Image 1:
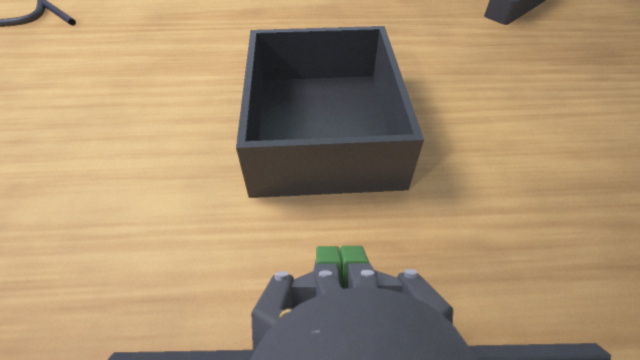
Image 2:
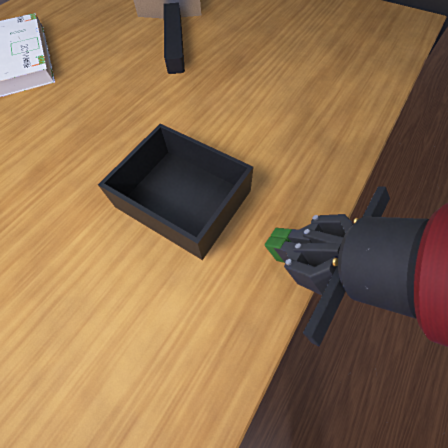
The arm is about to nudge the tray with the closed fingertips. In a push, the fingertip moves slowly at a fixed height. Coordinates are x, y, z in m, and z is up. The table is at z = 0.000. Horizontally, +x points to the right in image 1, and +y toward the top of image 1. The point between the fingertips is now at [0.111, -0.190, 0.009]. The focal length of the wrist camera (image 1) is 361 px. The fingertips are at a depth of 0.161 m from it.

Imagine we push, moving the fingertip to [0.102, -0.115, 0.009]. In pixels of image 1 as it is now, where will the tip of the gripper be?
[320, 150]

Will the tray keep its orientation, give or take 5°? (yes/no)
yes

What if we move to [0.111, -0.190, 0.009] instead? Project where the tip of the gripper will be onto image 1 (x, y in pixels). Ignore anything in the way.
[341, 271]
